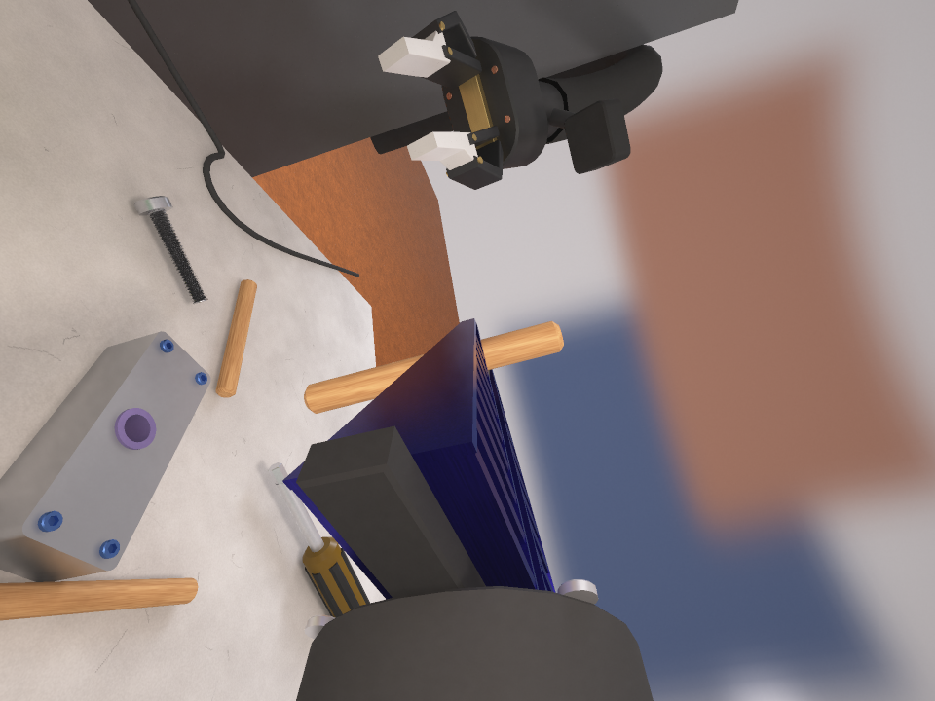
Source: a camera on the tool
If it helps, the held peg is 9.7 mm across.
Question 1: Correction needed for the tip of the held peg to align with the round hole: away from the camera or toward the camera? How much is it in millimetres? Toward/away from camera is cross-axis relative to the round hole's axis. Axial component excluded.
away, 7.1 mm
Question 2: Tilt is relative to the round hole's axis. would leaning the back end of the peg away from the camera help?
no
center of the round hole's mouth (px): (137, 428)
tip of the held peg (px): (309, 400)
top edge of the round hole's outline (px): (134, 414)
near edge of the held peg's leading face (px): (304, 401)
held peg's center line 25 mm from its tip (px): (382, 381)
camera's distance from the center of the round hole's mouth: 20.1 cm
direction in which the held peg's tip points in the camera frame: [-0.96, 0.25, 0.10]
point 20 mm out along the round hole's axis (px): (185, 416)
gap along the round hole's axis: 71.5 mm
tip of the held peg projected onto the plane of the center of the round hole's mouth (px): (122, 446)
